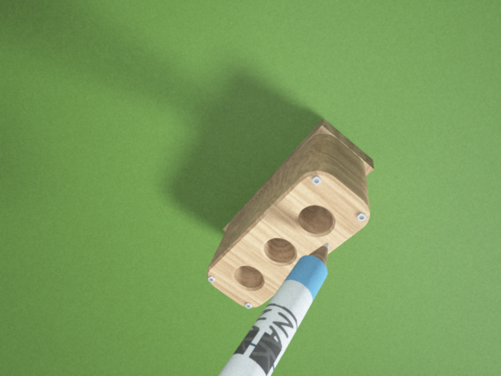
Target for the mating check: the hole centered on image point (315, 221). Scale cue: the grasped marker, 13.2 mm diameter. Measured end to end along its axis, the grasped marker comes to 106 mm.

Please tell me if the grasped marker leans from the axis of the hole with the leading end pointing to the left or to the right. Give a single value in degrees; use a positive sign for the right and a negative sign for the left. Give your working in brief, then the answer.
Leading end at [327, 243]
50 mm back along its center line: [278, 322]
If it were straight, that would be at [321, 335]
The difference has a component of 43.9 px to the left
At about 2.94 px/mm, that's 43.9 / 2.94 = 14.9 mm
Its back end leans asin(14.9 / 50) = 17° that way, so its leading end points to the right
=> +17
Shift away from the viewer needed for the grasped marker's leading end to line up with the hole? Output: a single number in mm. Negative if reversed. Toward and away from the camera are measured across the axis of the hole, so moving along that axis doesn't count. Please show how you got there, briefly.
Leading end at [327, 243], hole at [315, 221]
Gap along the axis ≈ 3.4 mm
Pushed straight in, it lands at [328, 239]
Its miss has a component of 16.3 px away from the viewer
Scale that way ≈ 1.76 px/mm
Offset = 16.3 / 1.76 = 9.3 mm
=> -9.3
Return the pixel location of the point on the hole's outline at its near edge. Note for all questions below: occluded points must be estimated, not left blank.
[316, 206]
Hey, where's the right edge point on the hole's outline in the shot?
[332, 223]
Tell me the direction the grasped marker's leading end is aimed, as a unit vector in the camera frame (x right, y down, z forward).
[0.51, -0.44, 0.74]
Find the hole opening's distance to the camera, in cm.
16.5 cm
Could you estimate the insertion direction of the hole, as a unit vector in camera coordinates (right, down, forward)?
[0.23, -0.49, 0.84]
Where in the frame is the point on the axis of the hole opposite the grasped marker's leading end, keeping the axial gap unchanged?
[314, 225]
